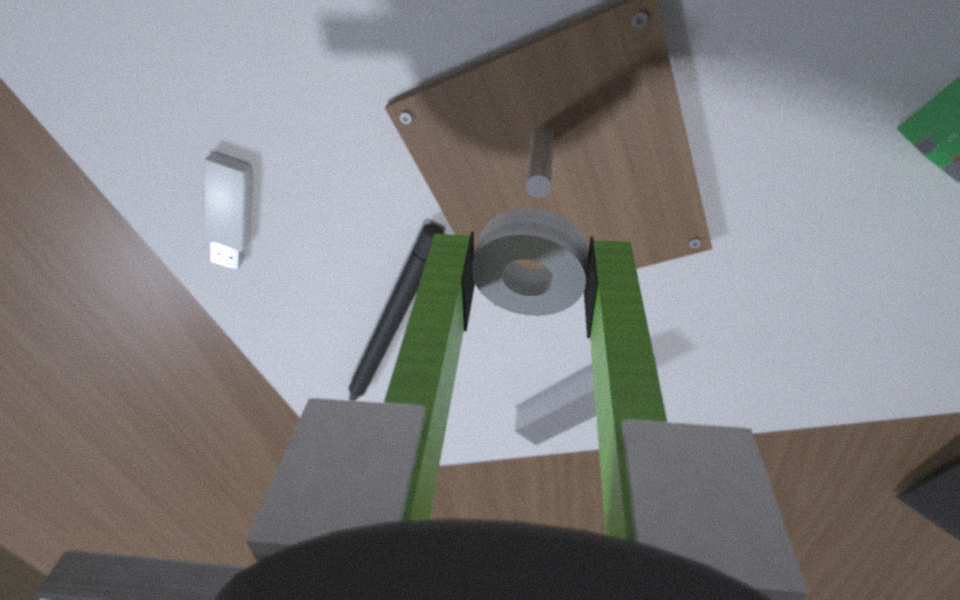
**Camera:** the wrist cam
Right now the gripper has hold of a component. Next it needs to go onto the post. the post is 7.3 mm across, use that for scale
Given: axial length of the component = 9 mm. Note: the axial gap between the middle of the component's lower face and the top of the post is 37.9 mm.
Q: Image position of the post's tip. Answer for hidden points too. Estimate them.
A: [538, 186]

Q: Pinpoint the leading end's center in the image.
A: [532, 251]

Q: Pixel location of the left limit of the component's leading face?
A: [479, 244]

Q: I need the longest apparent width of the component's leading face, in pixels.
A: 110

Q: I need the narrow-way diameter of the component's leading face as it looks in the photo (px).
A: 79

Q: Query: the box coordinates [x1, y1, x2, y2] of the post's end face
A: [526, 175, 551, 197]

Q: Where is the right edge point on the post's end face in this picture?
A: [551, 187]

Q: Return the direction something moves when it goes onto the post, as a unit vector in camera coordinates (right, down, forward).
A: [0.12, -0.65, 0.75]

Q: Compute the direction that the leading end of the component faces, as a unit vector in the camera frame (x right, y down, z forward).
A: [0.20, -0.74, 0.64]

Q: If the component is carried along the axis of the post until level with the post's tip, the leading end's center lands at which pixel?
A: [539, 173]

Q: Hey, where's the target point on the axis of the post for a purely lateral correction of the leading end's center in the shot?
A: [532, 265]

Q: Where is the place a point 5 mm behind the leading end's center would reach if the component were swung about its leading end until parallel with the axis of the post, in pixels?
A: [531, 263]

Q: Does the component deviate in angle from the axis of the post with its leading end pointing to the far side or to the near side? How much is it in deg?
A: 7.7° to the near side

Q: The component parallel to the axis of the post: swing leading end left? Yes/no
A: yes

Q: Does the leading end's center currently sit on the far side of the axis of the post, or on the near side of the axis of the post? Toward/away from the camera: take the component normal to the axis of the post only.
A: near side

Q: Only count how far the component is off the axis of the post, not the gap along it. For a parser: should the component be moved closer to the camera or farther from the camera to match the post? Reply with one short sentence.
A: It should be moved farther from the camera.

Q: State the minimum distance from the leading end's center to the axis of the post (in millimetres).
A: 4.2
